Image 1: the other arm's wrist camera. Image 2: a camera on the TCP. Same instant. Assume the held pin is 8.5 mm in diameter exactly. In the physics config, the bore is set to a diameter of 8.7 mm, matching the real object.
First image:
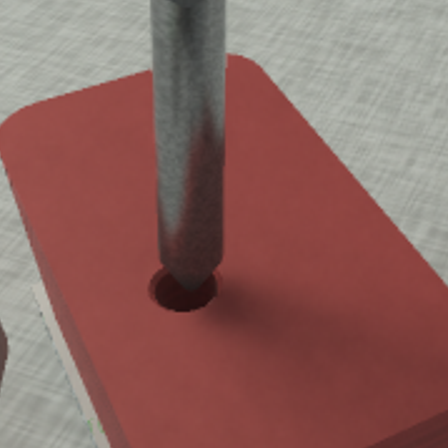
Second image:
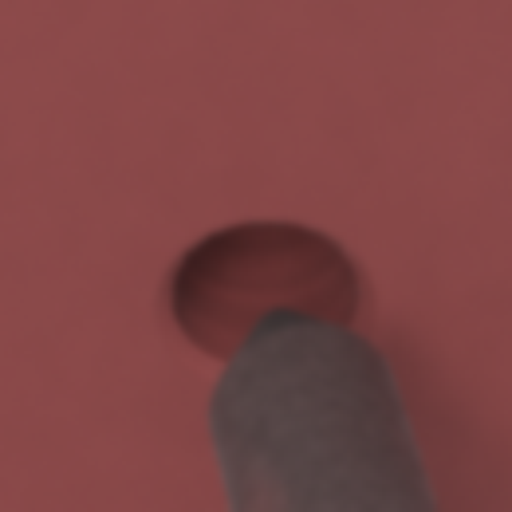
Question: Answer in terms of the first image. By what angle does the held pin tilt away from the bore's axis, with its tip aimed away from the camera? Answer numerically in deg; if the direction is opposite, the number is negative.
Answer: -6
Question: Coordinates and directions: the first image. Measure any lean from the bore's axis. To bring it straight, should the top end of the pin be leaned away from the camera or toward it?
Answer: Lean it 6 degrees toward the camera.
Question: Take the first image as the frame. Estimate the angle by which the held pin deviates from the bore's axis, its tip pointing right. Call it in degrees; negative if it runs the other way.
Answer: -8
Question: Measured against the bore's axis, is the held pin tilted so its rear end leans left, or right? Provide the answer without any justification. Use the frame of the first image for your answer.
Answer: right
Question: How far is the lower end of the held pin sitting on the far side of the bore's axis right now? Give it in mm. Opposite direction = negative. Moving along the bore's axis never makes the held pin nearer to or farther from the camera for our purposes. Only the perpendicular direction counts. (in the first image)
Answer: -0.6
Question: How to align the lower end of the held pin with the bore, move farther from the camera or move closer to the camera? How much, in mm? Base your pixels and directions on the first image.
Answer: 0.6 mm farther
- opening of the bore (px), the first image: (185, 285)
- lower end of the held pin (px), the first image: (191, 285)
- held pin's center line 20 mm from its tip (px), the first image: (190, 156)
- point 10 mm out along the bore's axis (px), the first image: (174, 230)
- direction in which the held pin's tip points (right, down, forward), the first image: [-0.10, 0.81, 0.58]
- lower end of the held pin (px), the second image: (278, 326)
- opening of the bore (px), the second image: (265, 308)
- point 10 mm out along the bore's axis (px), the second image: (274, 478)
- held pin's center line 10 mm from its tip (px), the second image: (325, 484)
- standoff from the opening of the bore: 0.3 mm
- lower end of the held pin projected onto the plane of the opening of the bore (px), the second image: (278, 321)
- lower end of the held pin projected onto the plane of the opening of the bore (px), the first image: (191, 287)
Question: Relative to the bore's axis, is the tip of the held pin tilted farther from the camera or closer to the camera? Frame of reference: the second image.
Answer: farther
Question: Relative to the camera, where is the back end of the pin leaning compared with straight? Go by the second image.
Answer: Toward the camera
